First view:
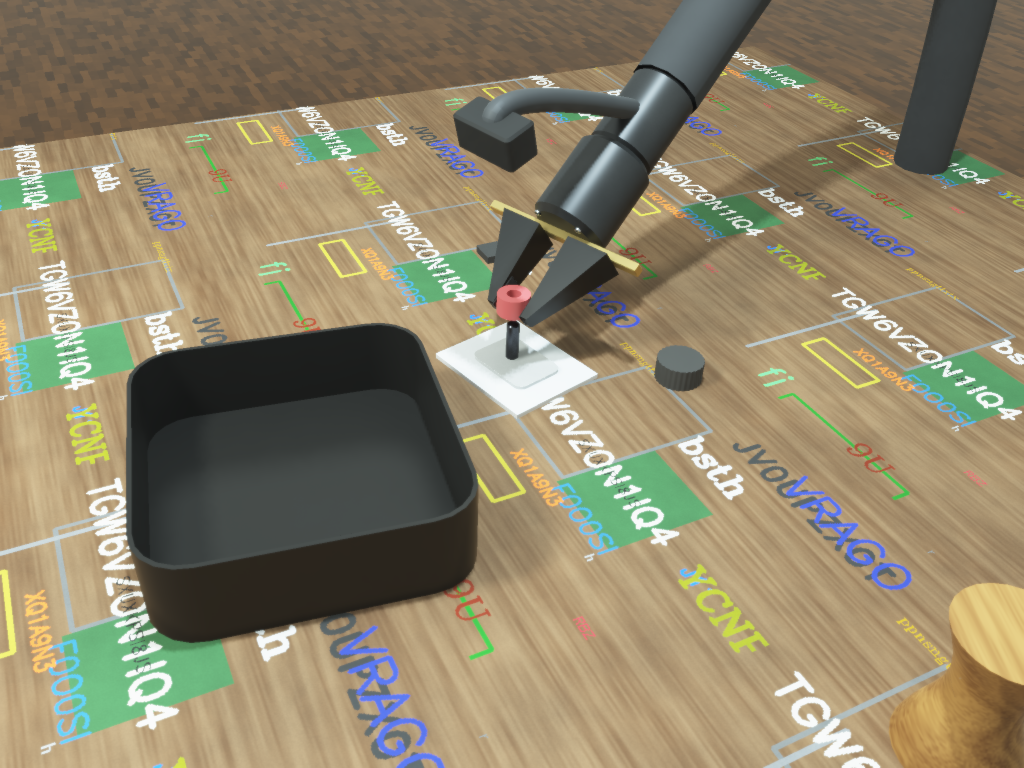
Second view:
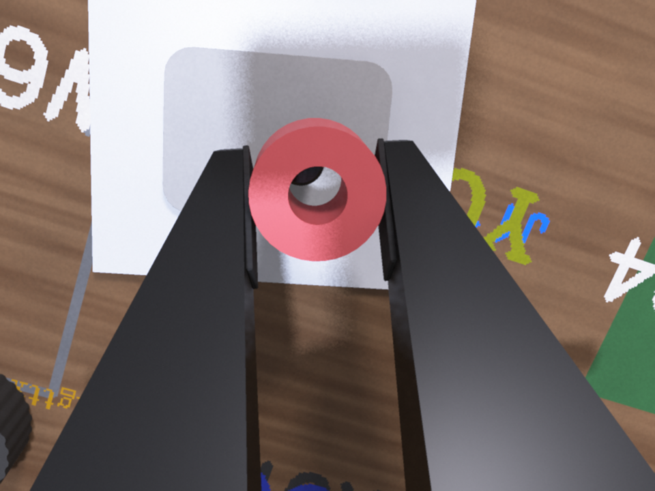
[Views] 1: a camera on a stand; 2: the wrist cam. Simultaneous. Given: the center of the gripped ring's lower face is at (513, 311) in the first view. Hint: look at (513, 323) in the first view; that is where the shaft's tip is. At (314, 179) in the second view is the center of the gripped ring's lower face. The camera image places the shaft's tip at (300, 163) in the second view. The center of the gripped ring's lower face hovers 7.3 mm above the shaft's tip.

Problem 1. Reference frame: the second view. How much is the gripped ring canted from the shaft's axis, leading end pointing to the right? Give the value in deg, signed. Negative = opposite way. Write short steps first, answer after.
Leading end at (314, 179)
10 mm back along its center line: (316, 190)
If it were straight, that would be at (316, 190)
The difference has a component of 0.0 px to the left
At about 5.99 px/mm, that's 0.0 / 5.99 = 0.0 mm
Its back end leans asin(0.0 / 10) = 0° that way
=> 0

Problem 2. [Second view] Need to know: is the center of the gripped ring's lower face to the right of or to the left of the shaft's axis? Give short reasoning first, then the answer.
Leading end at (314, 179), shaft at (300, 163)
Gap along the axis ≈ 7.3 mm
Pushed straight on, it lands at (313, 172)
Its miss has a component of 12.1 px to the right
Scale that way ≈ 5.22 px/mm
Offset = 12.1 / 5.22 = 2.3 mm
=> right

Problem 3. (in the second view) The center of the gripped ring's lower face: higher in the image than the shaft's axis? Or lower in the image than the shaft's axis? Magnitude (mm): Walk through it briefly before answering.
Leading end at (314, 179), shaft at (300, 163)
Gap along the axis ≈ 7.3 mm
Pushed straight on, it lands at (313, 172)
Its miss has a component of 9.4 px toward the bottom of the picture
Scale that way ≈ 5.18 px/mm
Offset = 9.4 / 5.18 = 1.8 mm
=> lower, 1.8 mm
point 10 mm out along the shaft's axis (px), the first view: (513, 310)
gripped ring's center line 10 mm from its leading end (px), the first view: (513, 298)
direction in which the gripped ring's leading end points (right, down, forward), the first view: [-0.04, 0.80, 0.60]
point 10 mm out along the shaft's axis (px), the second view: (301, 172)
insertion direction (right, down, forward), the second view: [-0.05, -0.28, 0.96]
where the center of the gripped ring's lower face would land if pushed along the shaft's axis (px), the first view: (512, 321)

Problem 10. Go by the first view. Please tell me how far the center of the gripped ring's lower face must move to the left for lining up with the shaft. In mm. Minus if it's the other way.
-0.4
